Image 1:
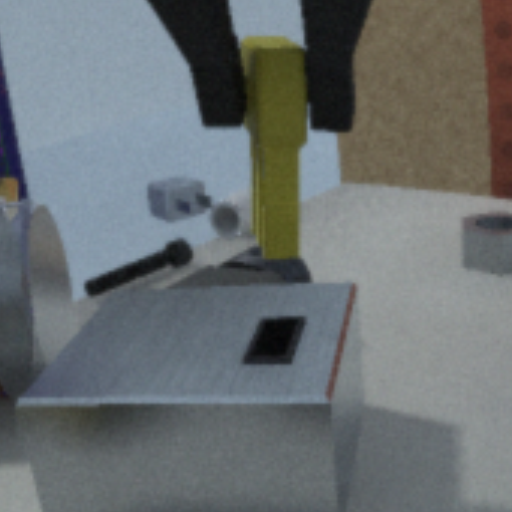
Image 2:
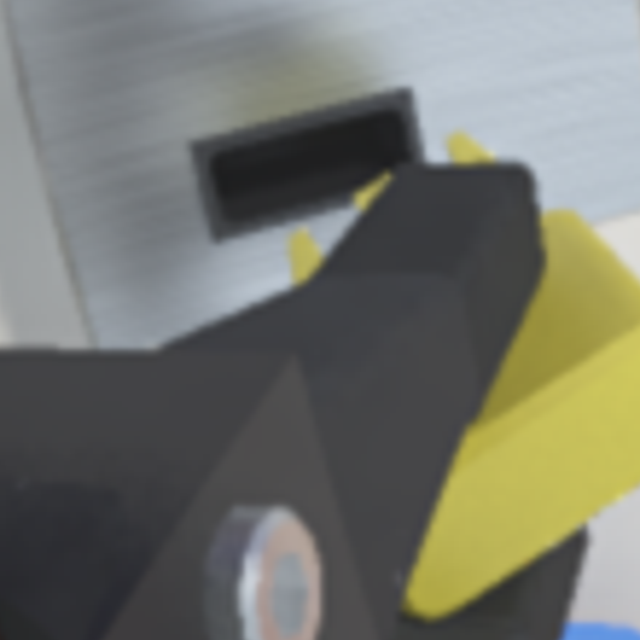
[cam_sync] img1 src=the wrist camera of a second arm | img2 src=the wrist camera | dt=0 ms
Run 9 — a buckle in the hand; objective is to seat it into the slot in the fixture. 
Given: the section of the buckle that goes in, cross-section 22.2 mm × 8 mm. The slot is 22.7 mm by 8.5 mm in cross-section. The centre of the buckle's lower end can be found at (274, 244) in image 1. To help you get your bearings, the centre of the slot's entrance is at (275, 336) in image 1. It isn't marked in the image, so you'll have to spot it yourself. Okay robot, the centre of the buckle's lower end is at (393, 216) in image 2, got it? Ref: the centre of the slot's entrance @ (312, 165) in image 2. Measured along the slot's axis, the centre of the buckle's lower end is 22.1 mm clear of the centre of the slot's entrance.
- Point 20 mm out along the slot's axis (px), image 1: (267, 258)
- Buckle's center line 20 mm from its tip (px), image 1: (274, 163)
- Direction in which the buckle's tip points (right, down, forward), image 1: [0.05, 0.86, 0.51]
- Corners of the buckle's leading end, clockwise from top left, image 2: (284, 239), (461, 127), (499, 193), (327, 303)
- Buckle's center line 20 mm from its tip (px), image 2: (440, 301)
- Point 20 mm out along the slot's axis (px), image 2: (340, 210)
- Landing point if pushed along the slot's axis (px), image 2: (354, 166)
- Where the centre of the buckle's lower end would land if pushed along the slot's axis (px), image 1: (283, 329)
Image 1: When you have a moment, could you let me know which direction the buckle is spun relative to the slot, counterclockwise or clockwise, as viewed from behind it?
Counterclockwise
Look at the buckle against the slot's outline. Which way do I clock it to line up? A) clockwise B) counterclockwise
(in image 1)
A
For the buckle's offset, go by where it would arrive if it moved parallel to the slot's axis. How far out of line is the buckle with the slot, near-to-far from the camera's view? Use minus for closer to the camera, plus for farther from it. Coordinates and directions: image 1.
+4.3 mm
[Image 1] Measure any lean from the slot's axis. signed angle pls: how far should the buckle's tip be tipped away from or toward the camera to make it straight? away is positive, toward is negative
-2°
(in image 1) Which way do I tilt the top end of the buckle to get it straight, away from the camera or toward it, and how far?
Away from the camera, 2 degrees
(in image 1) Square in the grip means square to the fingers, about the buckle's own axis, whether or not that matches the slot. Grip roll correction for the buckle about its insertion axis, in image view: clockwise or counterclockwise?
clockwise
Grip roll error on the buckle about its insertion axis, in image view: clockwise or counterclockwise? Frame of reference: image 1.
counterclockwise
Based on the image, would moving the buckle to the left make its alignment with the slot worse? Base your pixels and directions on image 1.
No
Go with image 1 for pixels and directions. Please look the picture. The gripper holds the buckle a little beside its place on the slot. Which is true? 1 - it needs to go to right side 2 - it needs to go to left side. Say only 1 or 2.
2
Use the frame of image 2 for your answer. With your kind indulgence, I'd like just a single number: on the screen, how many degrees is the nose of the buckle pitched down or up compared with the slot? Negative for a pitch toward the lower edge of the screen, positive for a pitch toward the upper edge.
+6°
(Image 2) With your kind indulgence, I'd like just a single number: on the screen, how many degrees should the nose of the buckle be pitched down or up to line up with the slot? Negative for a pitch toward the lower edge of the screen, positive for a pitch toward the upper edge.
-6°
